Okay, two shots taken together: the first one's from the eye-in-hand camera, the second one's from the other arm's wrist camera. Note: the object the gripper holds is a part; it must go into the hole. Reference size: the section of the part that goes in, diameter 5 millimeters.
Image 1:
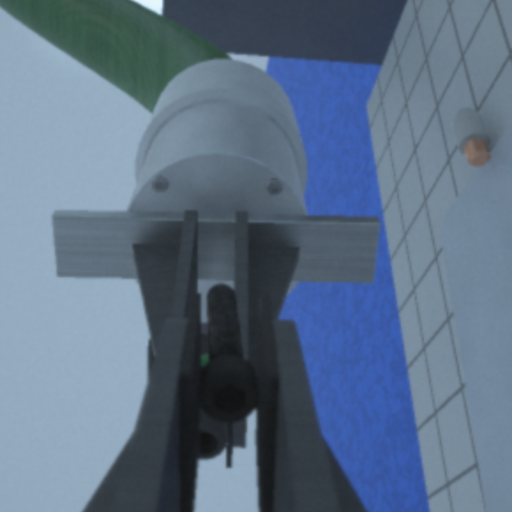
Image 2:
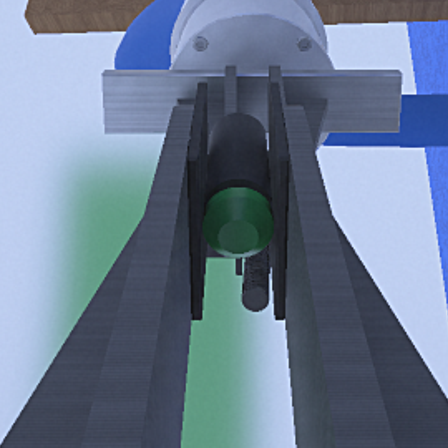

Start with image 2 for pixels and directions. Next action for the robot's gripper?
Tilt the part's back end 3° left and 4° closer to the camera, pivoting on its leading end. Move the part 2 mm left and 33 mm closer to the camera. Then guide it straight in.
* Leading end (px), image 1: (220, 296)
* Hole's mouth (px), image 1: (203, 443)
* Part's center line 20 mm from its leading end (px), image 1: (225, 355)
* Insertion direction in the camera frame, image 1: [-0.01, -0.42, 0.91]
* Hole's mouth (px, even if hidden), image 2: (238, 137)
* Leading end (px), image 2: (255, 300)
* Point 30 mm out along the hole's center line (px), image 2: (238, 67)
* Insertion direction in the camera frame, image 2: [0.01, 0.34, -0.94]
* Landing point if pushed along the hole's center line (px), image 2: (255, 309)
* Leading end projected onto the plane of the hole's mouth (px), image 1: (221, 289)
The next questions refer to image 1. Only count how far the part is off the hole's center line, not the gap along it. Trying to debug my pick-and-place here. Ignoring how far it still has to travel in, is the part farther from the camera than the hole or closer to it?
Closer
